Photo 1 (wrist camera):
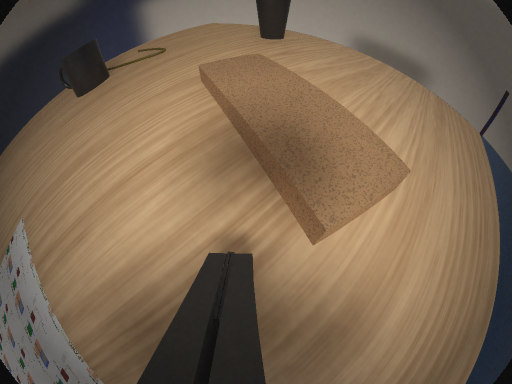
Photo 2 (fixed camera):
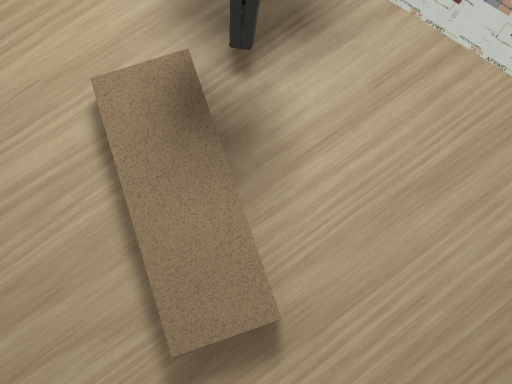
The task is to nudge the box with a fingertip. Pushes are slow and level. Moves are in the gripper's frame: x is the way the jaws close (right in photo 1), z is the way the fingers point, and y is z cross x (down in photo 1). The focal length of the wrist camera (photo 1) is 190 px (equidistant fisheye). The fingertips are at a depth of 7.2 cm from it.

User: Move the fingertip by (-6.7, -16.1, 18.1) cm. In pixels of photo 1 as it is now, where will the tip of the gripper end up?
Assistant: (197, 61)

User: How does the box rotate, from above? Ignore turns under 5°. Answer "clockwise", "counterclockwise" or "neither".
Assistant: neither
